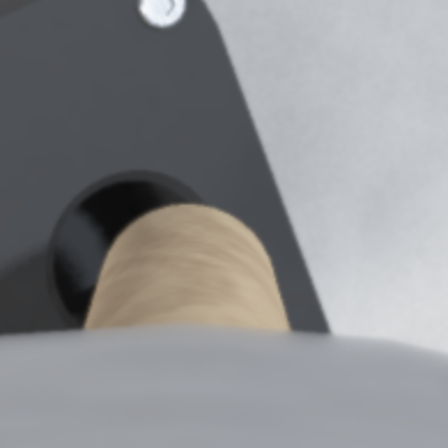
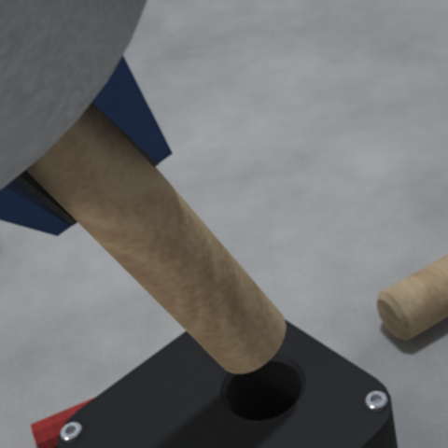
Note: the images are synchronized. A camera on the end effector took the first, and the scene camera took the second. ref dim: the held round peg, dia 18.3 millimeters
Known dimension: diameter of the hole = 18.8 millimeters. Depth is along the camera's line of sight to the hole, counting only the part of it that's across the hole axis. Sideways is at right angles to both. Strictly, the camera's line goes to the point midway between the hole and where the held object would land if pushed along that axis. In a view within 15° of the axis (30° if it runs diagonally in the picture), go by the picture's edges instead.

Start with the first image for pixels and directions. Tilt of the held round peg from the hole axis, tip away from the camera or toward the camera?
away
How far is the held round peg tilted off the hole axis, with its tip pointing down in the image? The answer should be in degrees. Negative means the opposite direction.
-10
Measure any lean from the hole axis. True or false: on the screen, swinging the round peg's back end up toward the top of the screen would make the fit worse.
False
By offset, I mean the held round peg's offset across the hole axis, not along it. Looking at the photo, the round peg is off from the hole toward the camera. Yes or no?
No
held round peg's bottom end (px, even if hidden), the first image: x=187, y=288
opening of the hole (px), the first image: x=135, y=263
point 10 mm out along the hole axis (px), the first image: x=165, y=279
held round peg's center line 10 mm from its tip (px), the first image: x=187, y=307
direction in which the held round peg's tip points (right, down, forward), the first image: [0.02, -0.25, 0.97]
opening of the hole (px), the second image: x=262, y=386
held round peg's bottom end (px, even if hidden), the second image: x=255, y=343
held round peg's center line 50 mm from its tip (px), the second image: x=130, y=208
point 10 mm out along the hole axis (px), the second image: x=255, y=357
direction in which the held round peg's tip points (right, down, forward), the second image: [0.47, 0.66, 0.59]
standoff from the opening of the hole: 14.5 mm
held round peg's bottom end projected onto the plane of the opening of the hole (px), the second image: x=266, y=385
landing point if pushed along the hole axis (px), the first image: x=143, y=265
